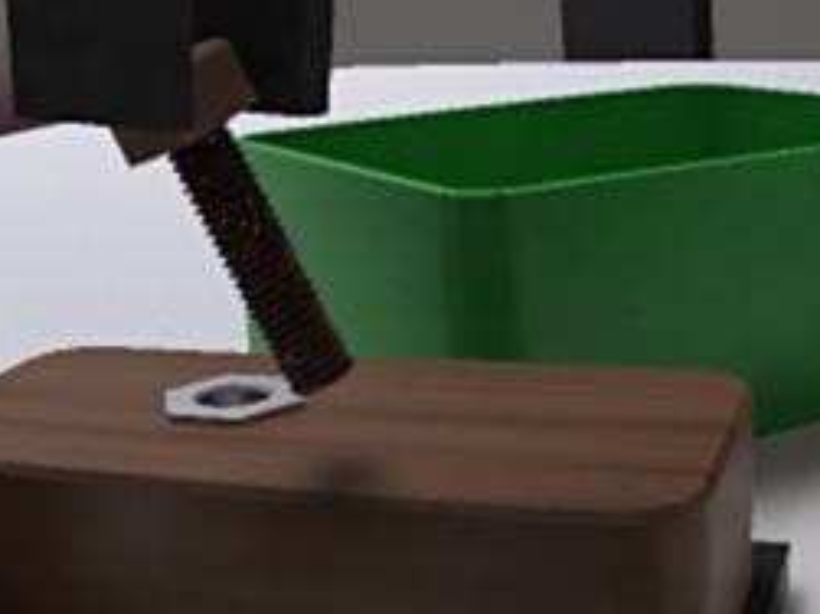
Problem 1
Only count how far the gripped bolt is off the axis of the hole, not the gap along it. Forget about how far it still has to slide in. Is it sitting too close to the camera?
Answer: Yes
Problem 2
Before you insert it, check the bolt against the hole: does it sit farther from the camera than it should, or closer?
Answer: Closer
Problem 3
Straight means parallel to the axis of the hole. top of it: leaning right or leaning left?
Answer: left
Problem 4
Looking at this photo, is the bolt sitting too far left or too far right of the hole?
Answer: It's sitting too far right.
